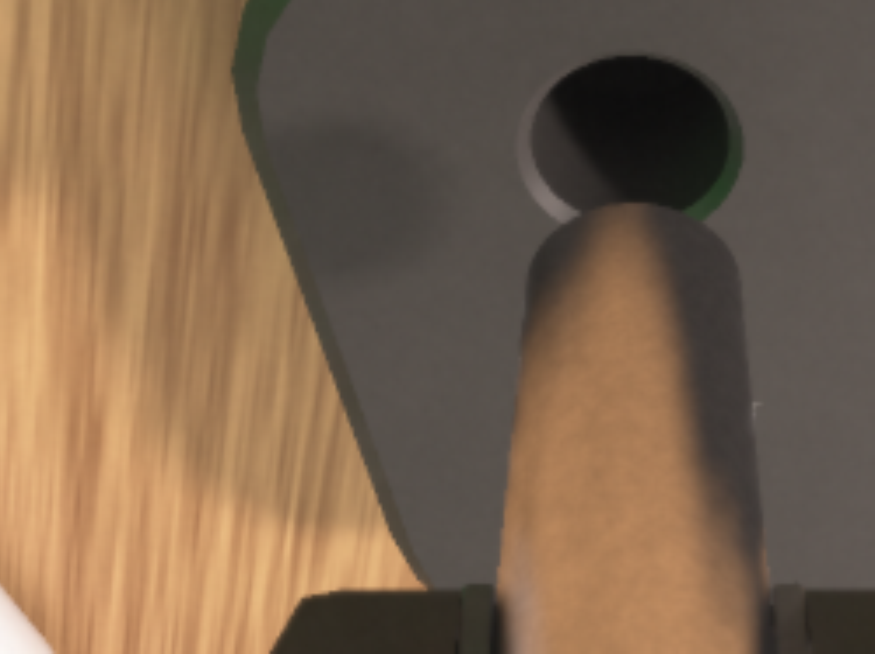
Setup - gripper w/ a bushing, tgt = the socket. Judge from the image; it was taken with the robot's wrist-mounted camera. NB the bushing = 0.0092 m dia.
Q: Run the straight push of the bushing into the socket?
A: Yes. It's lined up and straight, so push it straight in.
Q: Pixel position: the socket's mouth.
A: (630, 149)
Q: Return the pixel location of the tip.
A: (633, 292)
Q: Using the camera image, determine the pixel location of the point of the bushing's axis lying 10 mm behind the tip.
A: (633, 469)
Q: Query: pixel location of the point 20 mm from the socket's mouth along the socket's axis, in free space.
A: (629, 458)
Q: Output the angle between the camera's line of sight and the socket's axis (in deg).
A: 34
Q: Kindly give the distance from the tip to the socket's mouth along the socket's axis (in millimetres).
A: 10
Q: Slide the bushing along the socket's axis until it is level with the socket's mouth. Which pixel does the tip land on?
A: (633, 152)
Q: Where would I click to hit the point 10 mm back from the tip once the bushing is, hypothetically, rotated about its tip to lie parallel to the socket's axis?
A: (633, 469)
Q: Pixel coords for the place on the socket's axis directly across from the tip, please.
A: (629, 289)
